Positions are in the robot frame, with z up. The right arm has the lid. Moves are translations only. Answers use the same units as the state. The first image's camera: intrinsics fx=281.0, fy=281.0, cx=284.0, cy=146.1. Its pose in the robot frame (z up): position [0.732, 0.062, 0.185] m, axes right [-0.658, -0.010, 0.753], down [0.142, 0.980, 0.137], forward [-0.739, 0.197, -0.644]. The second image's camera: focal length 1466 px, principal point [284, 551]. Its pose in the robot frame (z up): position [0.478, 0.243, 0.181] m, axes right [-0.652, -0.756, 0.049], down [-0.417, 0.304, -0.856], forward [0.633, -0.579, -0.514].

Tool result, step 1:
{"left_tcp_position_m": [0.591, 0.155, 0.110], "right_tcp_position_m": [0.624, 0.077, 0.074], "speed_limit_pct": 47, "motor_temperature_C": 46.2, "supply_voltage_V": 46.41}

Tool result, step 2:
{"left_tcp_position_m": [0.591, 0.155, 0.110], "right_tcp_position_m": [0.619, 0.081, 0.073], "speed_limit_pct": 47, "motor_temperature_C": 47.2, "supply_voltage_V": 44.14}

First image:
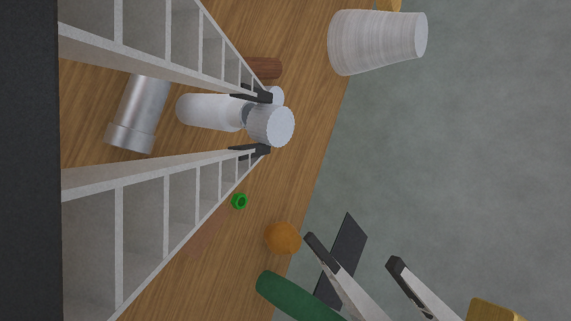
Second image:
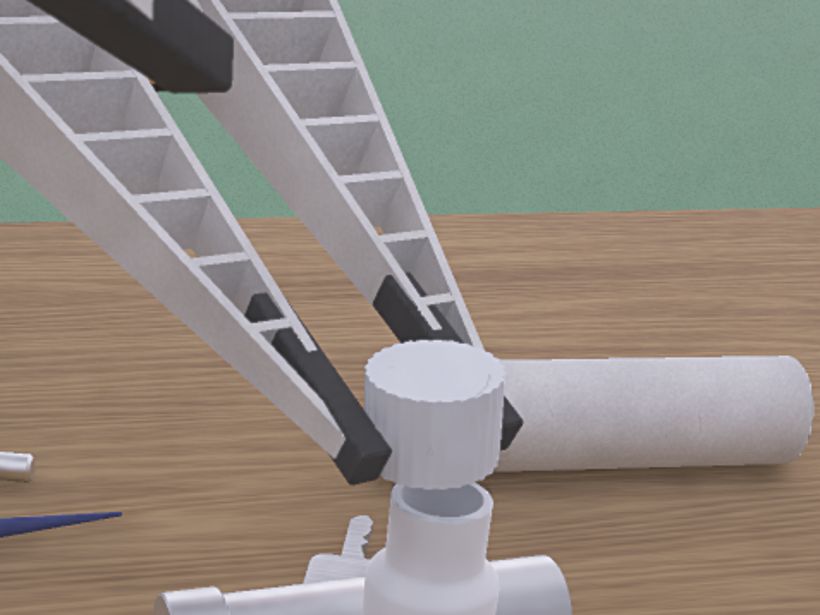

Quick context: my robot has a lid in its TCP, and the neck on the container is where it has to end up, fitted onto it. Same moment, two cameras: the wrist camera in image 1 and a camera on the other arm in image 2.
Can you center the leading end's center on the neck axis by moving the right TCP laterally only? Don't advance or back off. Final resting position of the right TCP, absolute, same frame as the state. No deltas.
[0.619, 0.077, 0.073]

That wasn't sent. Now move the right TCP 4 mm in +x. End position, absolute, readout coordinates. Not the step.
[0.623, 0.081, 0.073]
